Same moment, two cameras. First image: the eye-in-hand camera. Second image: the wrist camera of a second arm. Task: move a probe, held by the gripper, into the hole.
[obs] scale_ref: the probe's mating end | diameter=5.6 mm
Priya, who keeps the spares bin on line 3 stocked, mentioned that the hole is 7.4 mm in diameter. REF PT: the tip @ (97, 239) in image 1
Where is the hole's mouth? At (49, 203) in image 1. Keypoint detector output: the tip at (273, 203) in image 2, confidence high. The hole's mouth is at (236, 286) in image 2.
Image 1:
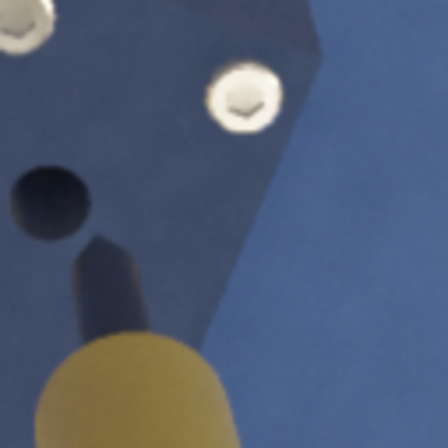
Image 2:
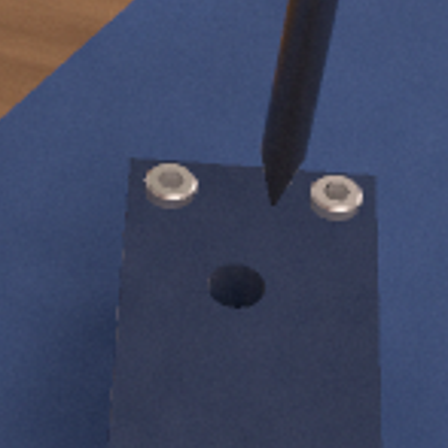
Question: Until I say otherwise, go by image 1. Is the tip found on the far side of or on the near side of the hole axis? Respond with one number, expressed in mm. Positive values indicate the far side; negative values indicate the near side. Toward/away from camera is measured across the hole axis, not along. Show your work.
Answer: Image 1: tip at (97, 239), hole at (49, 203)
Image 2: tip at (273, 203), hole at (236, 286)
Let g be the gap along the axis, d the offset away from image 1's camera, and s the offset to the right in image 1
s ≈ 4.2 mm
In image 1 it looks 2.9 mm out along the axis: 0.4 g + 0.92 d - 0.02 s = 2.9
In image 2 it looks 10.7 mm out along the axis: 0.67 g - 0.68 d + 0.31 s = 10.7
Solving: g = 12.0 mm, d = -2.0 mm
=> -2.0
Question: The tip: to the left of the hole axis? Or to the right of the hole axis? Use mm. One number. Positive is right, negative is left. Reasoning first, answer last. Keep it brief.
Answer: Tip at (97, 239), hole at (49, 203)
Gap along the axis ≈ 12.0 mm
Pushed straight in, it lands at (96, 183)
Its miss has a component of 47.0 px right
Scale that way ≈ 11.14 px/mm
Offset = 47.0 / 11.14 = 4.2 mm
=> +4.2
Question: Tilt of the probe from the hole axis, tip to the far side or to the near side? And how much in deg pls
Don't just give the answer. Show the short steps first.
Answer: If it were straight, the probe would be seen about 24° from end-on
It's seen about 21° from end-on
Its rear end leans 24 - 21 = 3° to the near side, so its tip points to the far side
=> Far side, 3°
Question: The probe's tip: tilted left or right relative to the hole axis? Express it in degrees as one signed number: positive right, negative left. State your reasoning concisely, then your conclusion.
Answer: Tip at (97, 239)
30 mm back along its center line: (124, 383)
If it were straight, that would be at (98, 407)
The difference has a component of 25.7 px right
At about 13.61 px/mm, that's 25.7 / 13.61 = 1.9 mm
Its rear end leans asin(1.9 / 30) = 4° that way, so its tip points left
=> -4
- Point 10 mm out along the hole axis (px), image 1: (47, 249)
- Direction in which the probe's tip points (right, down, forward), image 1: [-0.10, -0.22, 0.97]
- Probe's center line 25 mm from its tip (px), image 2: (305, 39)
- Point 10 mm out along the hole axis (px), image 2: (243, 231)
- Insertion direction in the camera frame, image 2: [-0.02, 0.60, 0.80]
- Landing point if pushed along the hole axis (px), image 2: (262, 268)
